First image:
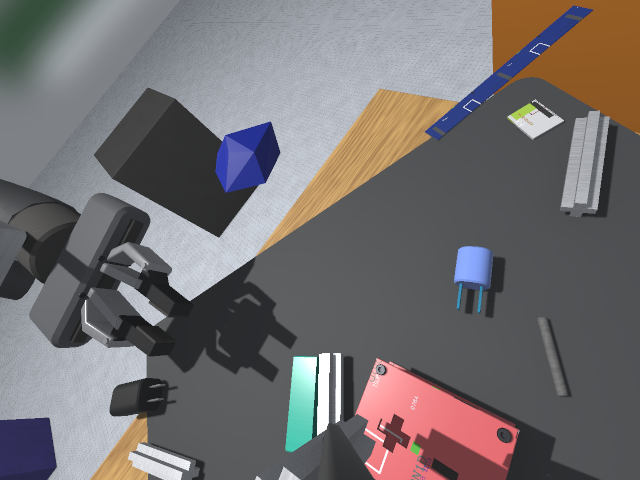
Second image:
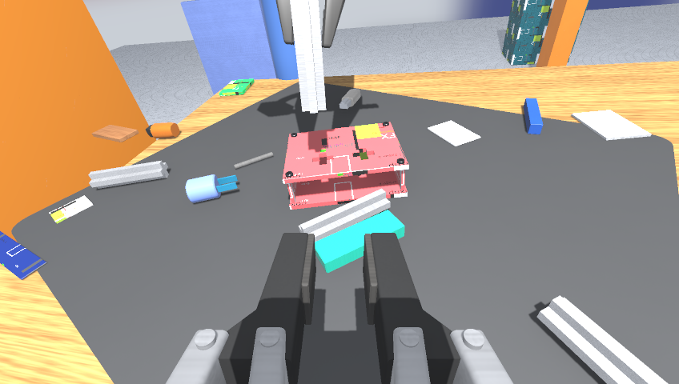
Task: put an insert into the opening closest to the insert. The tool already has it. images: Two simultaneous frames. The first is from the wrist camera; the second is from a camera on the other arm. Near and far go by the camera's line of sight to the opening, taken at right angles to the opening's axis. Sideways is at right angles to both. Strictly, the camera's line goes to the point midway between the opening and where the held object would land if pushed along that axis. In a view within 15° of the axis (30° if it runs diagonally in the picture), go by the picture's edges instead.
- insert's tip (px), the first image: (355, 436)
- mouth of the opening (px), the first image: (393, 433)
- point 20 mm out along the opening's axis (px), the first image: (383, 436)
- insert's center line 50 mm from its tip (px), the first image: (314, 475)
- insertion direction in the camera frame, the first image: [0.47, 0.40, 0.79]
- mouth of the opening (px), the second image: (322, 158)
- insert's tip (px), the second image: (314, 109)
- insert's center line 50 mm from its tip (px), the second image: (307, 37)
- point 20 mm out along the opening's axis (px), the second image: (319, 138)
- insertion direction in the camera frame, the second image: [0.10, 0.78, 0.62]
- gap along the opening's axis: 47.8 mm
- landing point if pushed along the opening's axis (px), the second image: (322, 161)
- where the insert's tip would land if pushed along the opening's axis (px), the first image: (385, 427)
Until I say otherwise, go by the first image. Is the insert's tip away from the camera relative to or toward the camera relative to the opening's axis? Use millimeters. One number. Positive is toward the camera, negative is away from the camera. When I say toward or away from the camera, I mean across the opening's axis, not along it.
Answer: -3.4
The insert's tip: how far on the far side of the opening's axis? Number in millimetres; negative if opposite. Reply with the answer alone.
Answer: 3.4
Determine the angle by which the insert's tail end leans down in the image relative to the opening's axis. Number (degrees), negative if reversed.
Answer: 8
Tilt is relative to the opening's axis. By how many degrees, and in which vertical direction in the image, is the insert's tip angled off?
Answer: 8° up
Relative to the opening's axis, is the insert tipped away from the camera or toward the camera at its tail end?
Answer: toward
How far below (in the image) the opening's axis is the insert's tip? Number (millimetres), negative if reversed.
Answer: -3.9
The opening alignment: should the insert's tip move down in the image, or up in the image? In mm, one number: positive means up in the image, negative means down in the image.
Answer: -3.9
